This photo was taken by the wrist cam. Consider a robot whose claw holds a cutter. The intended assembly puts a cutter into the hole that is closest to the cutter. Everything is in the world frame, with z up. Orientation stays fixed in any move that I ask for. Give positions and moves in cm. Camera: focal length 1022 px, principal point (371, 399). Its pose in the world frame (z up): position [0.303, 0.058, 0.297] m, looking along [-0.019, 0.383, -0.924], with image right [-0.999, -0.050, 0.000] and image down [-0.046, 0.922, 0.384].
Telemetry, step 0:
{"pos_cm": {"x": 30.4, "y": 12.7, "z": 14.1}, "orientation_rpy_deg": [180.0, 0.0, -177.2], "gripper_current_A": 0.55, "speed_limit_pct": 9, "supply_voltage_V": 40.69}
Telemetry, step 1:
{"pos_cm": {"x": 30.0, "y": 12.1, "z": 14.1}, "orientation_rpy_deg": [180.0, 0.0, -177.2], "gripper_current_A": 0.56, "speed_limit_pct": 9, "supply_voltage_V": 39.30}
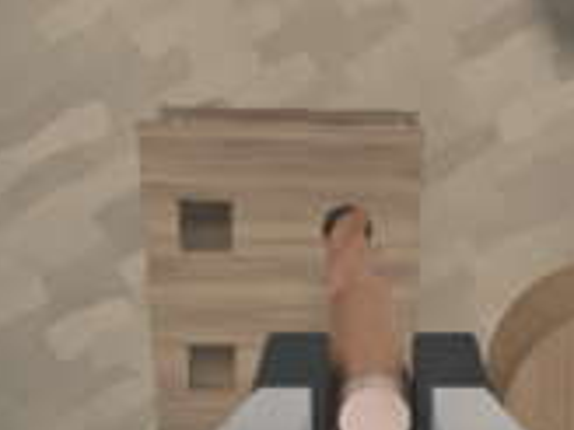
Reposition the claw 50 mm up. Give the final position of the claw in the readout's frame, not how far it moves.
{"x": 30.0, "y": 12.1, "z": 19.1}
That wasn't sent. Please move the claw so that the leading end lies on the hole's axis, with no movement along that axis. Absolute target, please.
{"x": 30.1, "y": 12.3, "z": 14.1}
